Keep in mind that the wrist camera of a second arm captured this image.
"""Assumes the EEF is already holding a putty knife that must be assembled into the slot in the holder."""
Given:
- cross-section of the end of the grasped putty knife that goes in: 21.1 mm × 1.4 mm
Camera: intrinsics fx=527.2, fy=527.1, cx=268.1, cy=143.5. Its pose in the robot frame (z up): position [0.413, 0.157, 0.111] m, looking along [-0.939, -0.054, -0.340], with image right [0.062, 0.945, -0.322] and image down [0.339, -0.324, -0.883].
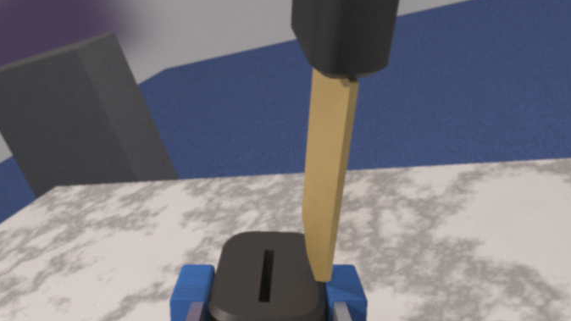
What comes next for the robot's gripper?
Swing the putty knife's back end 2° to the left and 18° away from the viewer, pivoting on its tip. Twist it 14° clockwise, as seen from its back end. Shift the putty knife 11.2 mm to the left. Then push it straight in.
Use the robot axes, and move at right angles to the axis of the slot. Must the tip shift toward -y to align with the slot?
yes
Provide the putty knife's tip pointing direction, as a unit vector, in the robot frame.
[-0.31, -0.31, -0.90]
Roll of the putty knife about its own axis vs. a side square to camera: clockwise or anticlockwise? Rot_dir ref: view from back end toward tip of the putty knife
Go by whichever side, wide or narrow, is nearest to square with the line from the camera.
anticlockwise
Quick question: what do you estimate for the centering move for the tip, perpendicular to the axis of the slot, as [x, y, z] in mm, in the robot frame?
[-1.2, -10.5, 3.5]
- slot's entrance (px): [266, 273]
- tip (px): [312, 267]
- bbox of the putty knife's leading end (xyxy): [307, 254, 318, 280]
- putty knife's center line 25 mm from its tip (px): [320, 191]
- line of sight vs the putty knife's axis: 39°
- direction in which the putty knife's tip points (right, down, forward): [-0.02, 0.79, 0.61]
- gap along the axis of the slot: 2.2 mm
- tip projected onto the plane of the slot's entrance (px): [312, 274]
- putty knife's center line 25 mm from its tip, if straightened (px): [314, 172]
